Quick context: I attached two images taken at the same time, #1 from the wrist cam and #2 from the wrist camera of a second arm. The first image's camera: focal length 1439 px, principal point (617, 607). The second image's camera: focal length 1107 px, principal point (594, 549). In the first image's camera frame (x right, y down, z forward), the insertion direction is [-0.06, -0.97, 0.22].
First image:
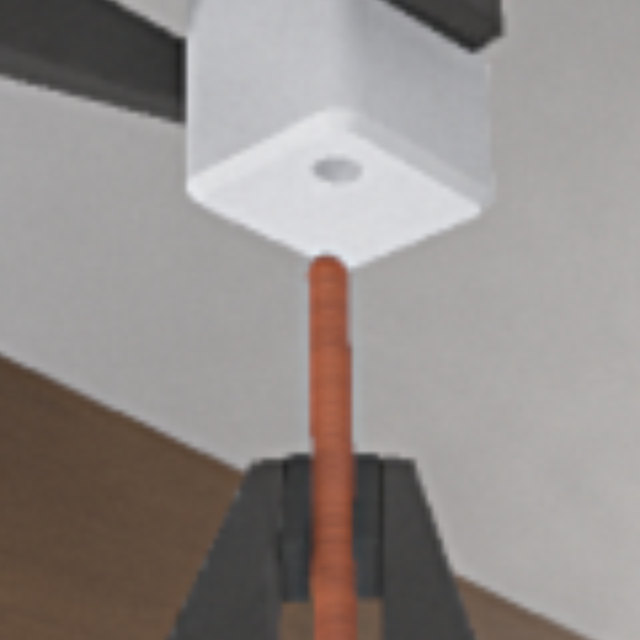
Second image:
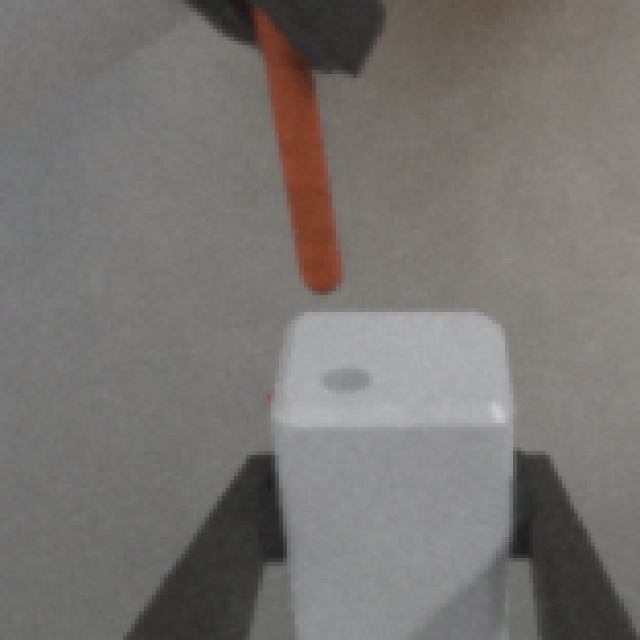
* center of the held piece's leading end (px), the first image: (328, 256)
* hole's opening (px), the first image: (338, 170)
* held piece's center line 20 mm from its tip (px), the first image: (331, 438)
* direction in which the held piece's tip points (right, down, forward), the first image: [-0.08, -0.95, 0.30]
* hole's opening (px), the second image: (346, 379)
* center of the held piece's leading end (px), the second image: (324, 292)
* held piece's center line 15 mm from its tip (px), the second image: (300, 140)
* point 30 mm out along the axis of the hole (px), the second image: (325, 86)
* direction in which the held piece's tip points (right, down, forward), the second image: [-0.02, 0.76, 0.65]
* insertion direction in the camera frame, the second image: [-0.07, 0.80, 0.60]
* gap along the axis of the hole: 11.4 mm
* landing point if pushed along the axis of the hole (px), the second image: (332, 393)
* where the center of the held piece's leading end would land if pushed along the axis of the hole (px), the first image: (325, 154)
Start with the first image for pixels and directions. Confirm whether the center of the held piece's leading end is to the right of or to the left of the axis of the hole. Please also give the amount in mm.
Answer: 1.2 mm left
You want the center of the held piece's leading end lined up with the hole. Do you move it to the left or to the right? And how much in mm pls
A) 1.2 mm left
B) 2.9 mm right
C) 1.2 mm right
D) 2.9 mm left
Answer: C
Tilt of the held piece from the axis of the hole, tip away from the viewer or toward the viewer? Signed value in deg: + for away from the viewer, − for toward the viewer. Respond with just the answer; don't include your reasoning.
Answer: 5
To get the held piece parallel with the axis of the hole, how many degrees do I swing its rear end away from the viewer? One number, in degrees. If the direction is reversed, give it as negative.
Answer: 5
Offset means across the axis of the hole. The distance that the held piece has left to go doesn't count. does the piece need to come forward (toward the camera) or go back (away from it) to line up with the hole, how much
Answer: back, 3.1 mm
